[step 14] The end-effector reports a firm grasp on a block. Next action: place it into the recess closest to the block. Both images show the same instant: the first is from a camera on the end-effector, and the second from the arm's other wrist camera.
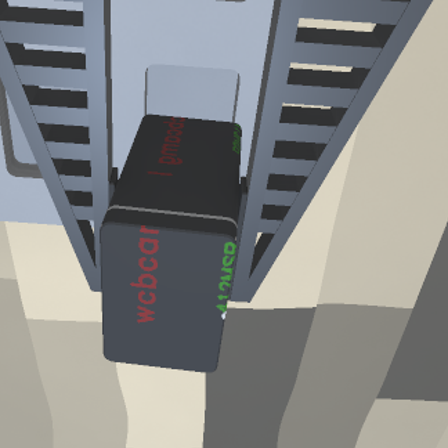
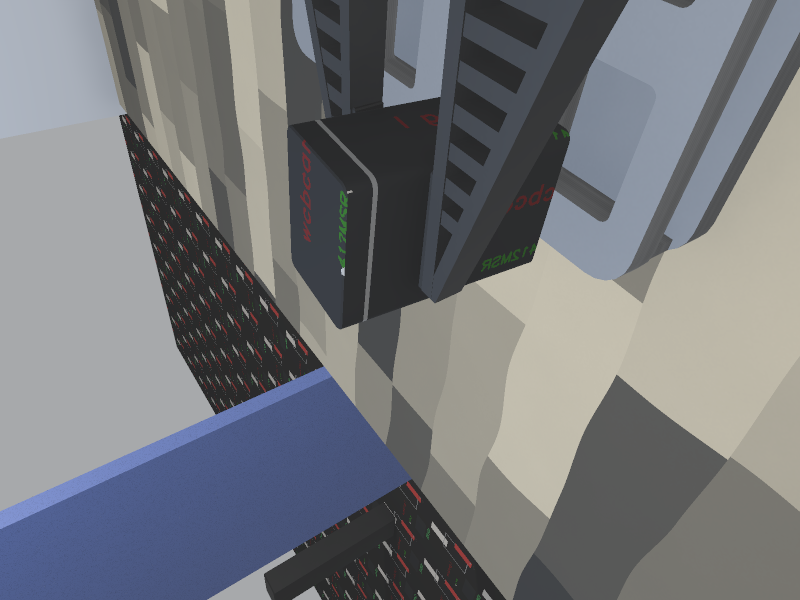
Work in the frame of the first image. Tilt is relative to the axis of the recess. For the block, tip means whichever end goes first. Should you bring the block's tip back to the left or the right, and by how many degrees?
The left, 4°
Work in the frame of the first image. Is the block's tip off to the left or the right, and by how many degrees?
The right, 4°
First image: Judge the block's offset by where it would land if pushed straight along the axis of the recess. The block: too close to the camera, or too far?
Too far
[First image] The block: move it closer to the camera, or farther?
Closer
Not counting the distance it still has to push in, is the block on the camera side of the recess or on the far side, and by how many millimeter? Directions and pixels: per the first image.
On the far side, 3.0 mm.
